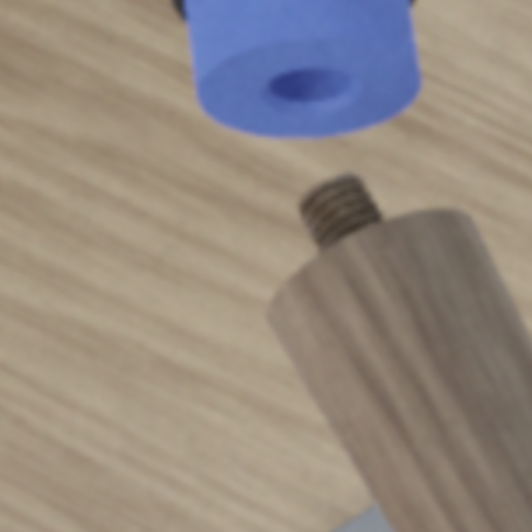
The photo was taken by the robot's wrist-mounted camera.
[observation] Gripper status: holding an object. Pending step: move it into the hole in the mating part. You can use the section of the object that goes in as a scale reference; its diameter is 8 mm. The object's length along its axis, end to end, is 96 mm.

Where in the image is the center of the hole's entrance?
[311, 91]
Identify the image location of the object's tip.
[329, 193]
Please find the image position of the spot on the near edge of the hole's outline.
[308, 72]
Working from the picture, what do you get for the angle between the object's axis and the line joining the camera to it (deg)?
66 degrees
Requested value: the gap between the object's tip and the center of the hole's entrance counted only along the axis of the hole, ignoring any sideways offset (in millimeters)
10.8 mm
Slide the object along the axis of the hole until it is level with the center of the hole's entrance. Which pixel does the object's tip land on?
[316, 100]
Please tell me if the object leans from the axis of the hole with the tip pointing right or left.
left
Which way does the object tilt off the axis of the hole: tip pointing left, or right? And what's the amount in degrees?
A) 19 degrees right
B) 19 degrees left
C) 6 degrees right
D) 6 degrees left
B
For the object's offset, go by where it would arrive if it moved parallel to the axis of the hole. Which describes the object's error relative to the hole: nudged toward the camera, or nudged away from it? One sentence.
It's nudged away from the camera.
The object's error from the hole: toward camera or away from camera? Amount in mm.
Away from camera, 2.2 mm.
